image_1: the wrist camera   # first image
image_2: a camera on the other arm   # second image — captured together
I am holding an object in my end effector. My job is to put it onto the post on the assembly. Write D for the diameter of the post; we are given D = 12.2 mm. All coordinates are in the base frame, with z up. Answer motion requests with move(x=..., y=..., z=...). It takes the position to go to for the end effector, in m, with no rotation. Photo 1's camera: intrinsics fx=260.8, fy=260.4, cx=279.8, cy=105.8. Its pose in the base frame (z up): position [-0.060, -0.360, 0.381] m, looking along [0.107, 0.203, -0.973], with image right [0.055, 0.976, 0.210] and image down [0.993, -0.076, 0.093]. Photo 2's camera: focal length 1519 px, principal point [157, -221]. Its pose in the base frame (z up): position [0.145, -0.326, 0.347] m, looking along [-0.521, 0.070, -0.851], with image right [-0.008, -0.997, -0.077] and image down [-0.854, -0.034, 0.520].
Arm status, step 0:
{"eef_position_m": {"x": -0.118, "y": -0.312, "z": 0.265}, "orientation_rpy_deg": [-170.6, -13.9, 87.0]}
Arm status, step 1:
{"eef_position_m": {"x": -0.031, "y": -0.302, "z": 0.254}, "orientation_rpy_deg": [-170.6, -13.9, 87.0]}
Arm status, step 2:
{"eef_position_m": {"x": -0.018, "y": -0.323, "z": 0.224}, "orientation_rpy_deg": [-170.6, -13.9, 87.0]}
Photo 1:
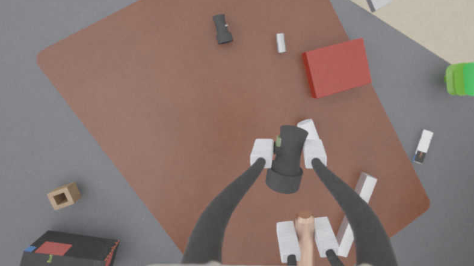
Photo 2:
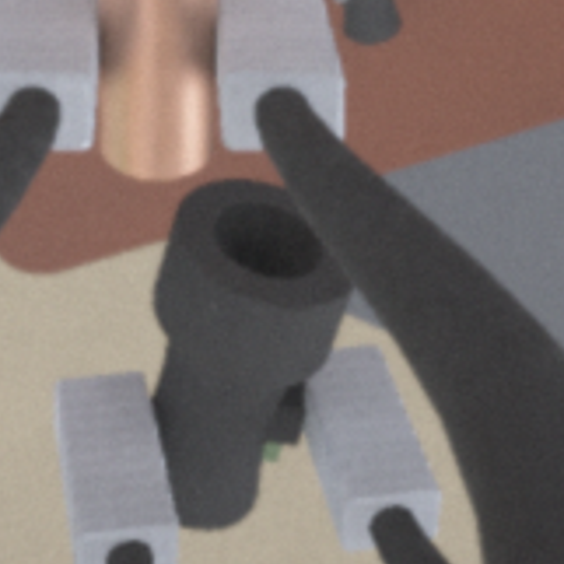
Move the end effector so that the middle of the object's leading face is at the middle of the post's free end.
move(x=0.001, y=-0.311, z=0.231)
